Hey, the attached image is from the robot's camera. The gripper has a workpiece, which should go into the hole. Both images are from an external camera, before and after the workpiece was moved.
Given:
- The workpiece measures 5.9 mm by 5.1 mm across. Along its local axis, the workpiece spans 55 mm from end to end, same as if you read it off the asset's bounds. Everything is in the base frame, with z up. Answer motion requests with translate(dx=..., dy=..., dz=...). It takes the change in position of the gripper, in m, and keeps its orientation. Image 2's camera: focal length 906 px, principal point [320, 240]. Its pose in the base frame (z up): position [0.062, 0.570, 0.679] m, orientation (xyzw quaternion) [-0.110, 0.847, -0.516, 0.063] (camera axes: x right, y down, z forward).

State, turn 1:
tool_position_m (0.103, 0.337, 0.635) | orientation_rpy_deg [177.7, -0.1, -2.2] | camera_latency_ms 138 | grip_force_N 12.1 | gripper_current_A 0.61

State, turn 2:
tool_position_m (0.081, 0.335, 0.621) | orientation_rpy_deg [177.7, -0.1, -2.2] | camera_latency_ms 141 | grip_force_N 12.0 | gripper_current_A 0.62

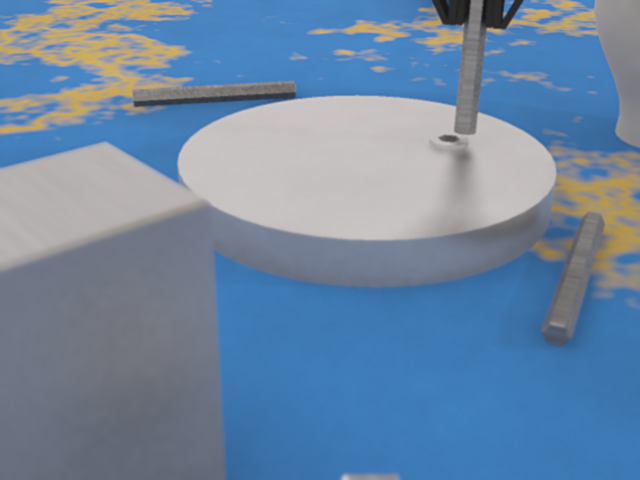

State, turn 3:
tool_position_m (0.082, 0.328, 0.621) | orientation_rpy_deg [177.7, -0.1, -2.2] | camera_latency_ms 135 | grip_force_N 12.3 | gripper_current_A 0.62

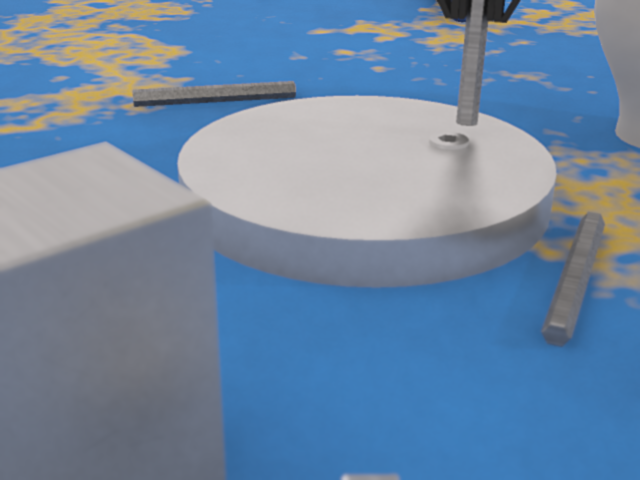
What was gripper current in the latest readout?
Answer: 0.62 A
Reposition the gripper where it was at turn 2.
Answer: translate(dx=-0.001, dy=0.007, dz=0.000)
